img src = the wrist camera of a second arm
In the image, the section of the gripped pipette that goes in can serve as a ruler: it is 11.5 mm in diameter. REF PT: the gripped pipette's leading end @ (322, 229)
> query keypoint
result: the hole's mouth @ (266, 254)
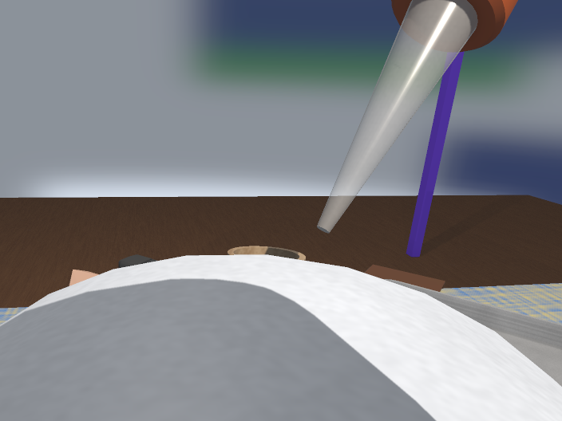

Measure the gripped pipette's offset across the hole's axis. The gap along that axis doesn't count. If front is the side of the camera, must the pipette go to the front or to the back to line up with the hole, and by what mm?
To the back, 26.9 mm.
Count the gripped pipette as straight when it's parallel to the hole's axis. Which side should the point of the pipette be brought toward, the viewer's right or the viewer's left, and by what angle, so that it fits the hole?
The viewer's right, 23.8°
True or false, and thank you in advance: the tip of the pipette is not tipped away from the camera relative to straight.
True
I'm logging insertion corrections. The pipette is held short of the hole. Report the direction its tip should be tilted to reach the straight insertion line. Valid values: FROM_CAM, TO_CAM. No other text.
FROM_CAM
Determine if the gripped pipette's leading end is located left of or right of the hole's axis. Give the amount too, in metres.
right, 0.0104 m
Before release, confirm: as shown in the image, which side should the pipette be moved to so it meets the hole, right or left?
Left
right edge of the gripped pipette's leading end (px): (329, 232)
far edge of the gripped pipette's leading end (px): (321, 230)
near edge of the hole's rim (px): (264, 261)
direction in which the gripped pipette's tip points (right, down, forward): [-0.49, 0.87, -0.02]
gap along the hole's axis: 0.0106 m
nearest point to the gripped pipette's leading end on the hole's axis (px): (269, 208)
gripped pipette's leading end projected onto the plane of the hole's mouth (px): (316, 290)
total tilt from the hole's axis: 30.5°
